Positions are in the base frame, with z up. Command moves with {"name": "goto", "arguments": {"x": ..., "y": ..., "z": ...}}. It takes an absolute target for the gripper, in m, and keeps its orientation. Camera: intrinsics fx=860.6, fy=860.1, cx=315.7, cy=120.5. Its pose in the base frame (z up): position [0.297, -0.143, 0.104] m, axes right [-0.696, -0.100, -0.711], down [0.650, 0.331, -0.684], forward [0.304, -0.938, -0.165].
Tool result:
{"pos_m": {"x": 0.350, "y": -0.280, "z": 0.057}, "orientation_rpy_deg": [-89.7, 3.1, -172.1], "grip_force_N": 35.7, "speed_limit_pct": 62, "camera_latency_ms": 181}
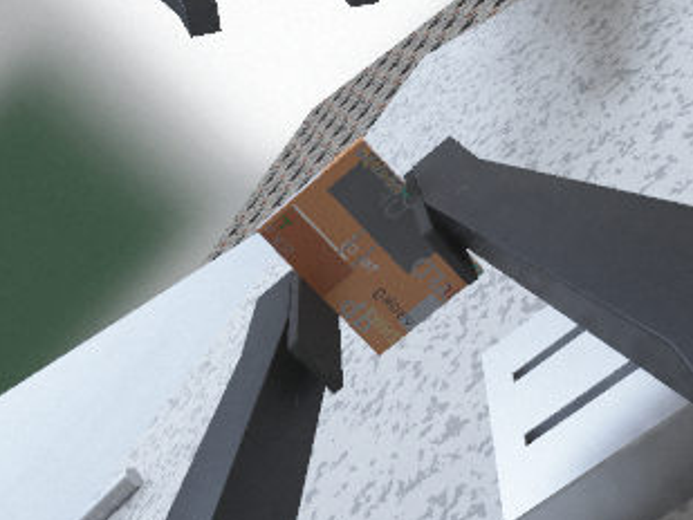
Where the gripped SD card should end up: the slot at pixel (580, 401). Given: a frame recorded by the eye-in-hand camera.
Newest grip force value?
35.7 N
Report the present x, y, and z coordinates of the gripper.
{"x": 0.350, "y": -0.280, "z": 0.057}
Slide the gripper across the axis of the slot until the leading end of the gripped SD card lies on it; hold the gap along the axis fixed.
{"name": "goto", "arguments": {"x": 0.341, "y": -0.275, "z": 0.057}}
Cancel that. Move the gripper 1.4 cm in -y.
{"name": "goto", "arguments": {"x": 0.350, "y": -0.294, "z": 0.057}}
